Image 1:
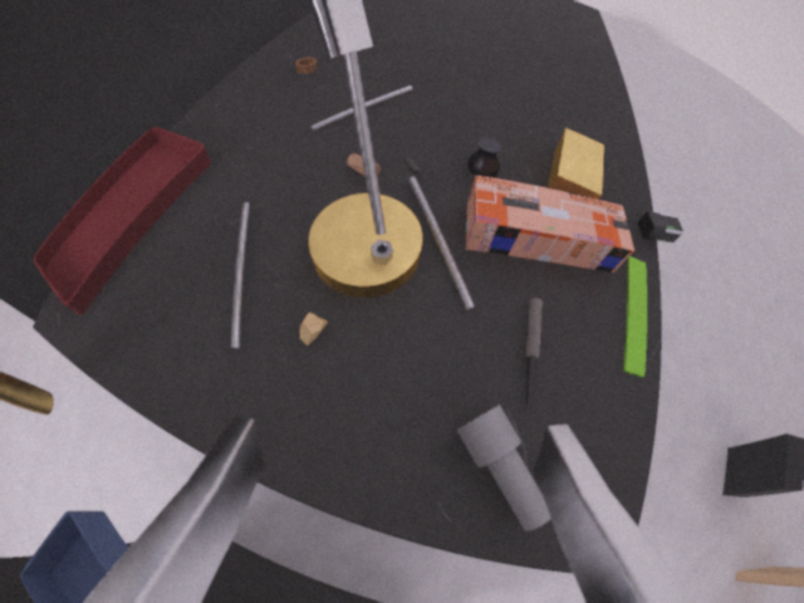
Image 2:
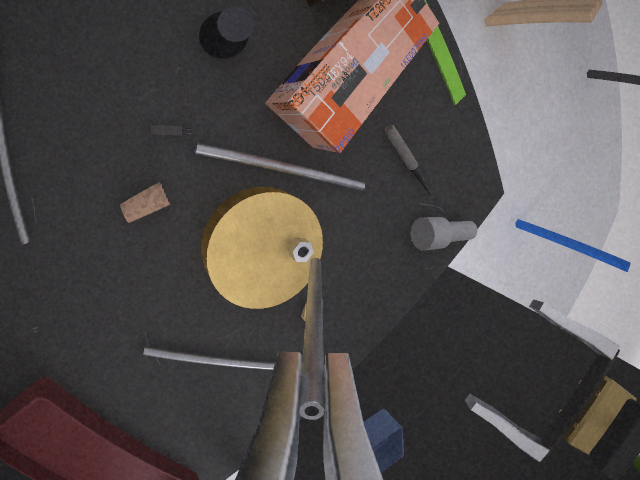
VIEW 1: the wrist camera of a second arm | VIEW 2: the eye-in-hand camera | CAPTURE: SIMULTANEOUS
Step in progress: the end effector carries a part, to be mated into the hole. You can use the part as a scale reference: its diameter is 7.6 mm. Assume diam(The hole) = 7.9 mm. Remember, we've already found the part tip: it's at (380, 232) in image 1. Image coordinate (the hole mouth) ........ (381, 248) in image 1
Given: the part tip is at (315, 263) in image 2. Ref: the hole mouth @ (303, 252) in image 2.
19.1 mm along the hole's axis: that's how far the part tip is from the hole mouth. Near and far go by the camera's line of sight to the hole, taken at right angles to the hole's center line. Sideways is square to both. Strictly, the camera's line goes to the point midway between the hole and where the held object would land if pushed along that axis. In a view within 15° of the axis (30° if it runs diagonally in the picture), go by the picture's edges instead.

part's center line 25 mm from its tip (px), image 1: (375, 199)
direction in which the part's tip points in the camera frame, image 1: [0.13, 0.81, 0.57]
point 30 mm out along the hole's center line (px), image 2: (324, 268)
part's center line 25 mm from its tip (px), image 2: (315, 276)
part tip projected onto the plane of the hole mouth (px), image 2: (302, 252)
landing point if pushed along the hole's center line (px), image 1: (380, 248)
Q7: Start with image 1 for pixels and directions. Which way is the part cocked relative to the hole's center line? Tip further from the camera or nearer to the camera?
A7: nearer
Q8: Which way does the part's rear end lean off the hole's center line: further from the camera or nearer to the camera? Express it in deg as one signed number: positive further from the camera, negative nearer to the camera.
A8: 29
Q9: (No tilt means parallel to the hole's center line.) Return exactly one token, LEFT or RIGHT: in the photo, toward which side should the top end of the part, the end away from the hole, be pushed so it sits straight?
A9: RIGHT
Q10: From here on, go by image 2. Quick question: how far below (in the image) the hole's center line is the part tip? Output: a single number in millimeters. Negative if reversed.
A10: 0.8
